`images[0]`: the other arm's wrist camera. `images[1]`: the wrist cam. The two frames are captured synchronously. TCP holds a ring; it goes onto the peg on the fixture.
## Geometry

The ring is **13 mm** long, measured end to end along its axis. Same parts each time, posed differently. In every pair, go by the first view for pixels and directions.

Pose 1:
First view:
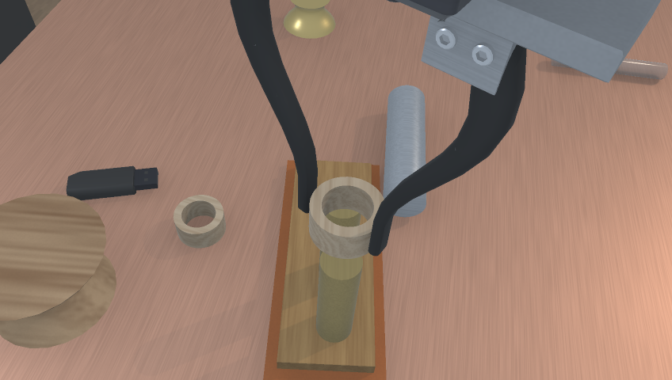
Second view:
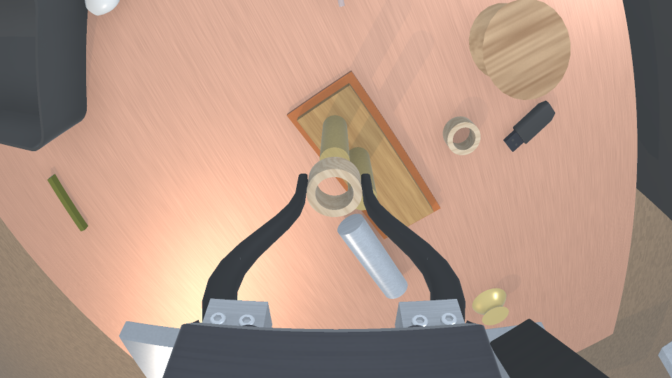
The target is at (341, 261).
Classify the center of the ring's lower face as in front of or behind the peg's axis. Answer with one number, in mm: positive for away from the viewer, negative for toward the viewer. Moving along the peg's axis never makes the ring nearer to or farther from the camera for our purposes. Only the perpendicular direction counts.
0.0
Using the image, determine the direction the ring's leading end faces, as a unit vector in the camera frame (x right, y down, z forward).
[-0.05, 0.64, 0.77]

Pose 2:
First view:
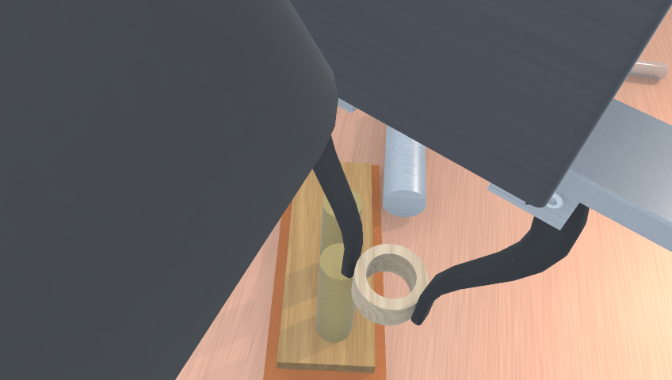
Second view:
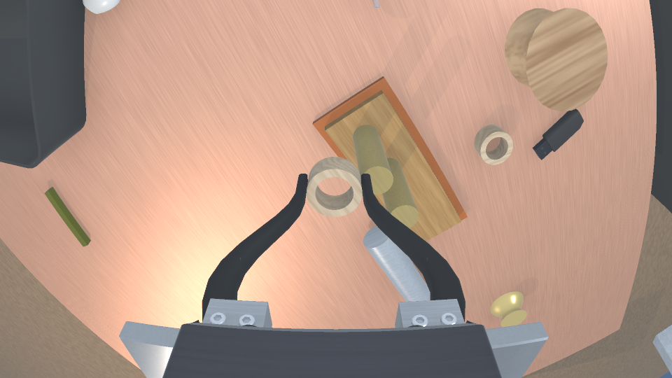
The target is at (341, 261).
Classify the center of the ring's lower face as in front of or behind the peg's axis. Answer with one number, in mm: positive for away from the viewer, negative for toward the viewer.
-10.7
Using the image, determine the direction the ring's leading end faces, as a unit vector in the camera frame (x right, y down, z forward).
[-0.06, 0.60, 0.80]

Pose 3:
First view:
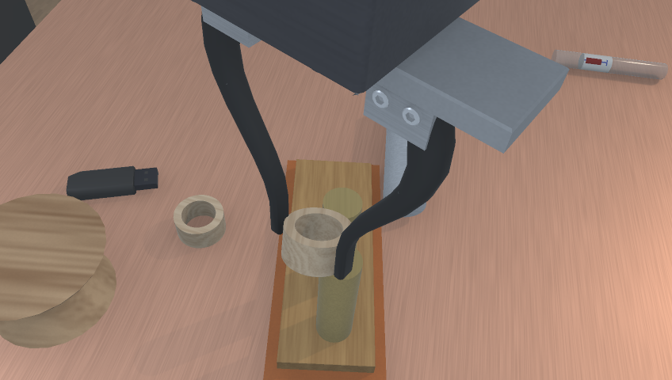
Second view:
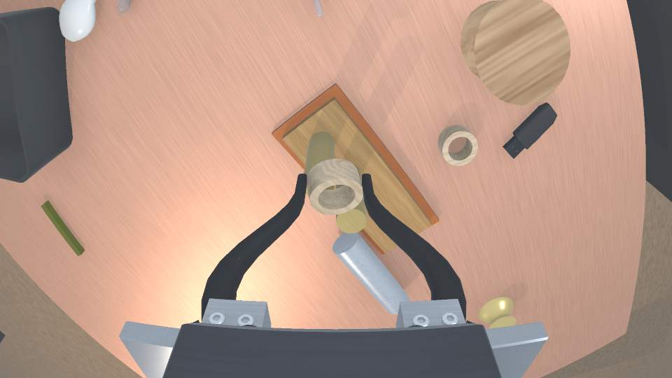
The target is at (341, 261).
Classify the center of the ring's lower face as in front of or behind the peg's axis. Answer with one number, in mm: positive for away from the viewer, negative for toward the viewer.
-1.3
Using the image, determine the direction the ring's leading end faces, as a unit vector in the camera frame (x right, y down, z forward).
[-0.11, 0.86, 0.50]
